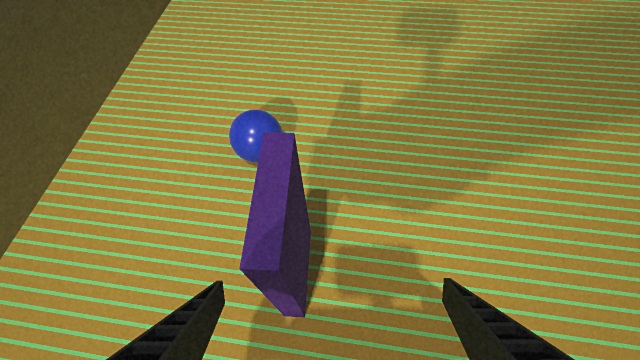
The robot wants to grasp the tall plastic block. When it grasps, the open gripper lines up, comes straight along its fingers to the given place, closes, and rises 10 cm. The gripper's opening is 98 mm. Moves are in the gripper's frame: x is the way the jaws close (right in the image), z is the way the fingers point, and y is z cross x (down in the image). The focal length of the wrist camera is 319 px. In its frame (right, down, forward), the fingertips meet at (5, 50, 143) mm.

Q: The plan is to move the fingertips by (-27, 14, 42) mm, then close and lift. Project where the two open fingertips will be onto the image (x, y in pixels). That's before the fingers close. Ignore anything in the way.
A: (203, 271) and (369, 269)

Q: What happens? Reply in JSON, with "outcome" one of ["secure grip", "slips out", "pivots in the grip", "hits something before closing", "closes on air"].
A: {"outcome": "secure grip"}

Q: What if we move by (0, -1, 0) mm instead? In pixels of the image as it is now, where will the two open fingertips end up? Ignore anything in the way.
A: (223, 290) and (442, 288)

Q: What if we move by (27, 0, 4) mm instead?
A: (284, 286) and (500, 283)
